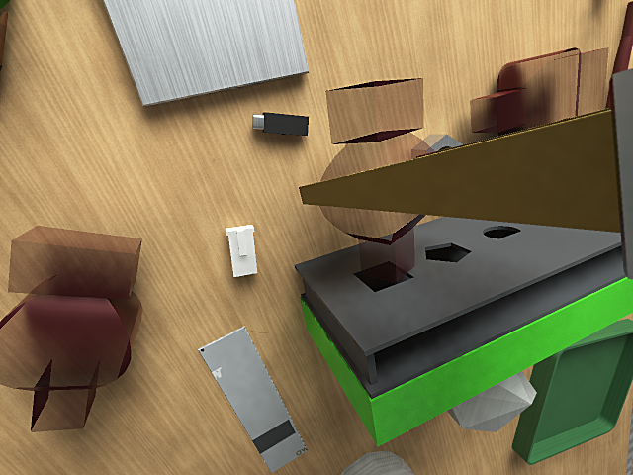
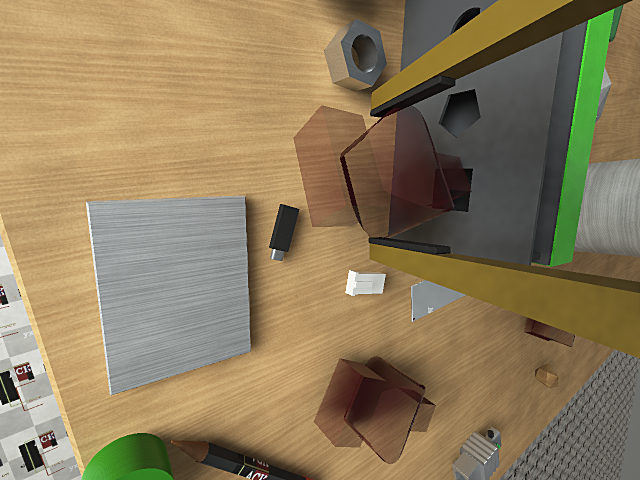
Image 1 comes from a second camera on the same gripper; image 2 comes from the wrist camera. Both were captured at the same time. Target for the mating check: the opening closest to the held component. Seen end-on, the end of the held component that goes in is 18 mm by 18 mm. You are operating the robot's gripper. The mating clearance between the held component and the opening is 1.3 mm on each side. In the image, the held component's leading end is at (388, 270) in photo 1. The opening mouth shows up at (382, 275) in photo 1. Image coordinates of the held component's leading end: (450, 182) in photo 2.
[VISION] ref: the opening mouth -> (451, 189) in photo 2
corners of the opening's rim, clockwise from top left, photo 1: (353, 273), (389, 261), (414, 277), (374, 292)
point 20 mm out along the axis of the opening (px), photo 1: (377, 236)
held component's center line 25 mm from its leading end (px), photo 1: (385, 221)
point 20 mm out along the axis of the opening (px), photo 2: (425, 188)
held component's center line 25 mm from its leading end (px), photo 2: (417, 179)
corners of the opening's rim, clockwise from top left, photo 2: (435, 168), (473, 168), (468, 212), (431, 208)
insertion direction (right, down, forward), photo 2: [0.83, -0.06, 0.55]
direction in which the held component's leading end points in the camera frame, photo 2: [0.82, -0.02, 0.57]
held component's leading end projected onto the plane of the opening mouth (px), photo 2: (451, 182)
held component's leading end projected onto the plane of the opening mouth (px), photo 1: (388, 273)

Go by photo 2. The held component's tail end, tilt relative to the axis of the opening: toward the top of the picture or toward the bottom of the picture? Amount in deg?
2.0° up

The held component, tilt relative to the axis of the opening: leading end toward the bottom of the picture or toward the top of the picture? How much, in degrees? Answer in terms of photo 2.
2.0° down

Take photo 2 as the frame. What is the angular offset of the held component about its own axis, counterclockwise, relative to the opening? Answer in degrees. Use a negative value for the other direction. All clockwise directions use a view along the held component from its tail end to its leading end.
+27.7

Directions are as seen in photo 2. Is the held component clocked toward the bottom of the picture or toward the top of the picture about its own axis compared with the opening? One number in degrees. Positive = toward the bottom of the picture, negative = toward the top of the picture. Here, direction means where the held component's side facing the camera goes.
-27.7

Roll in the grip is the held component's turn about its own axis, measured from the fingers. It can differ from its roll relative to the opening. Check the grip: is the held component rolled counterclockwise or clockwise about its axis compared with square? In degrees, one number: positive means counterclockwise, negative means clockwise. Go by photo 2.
+22.4

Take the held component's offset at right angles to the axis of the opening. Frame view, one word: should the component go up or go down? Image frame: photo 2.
down

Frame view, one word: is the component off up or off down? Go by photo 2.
up
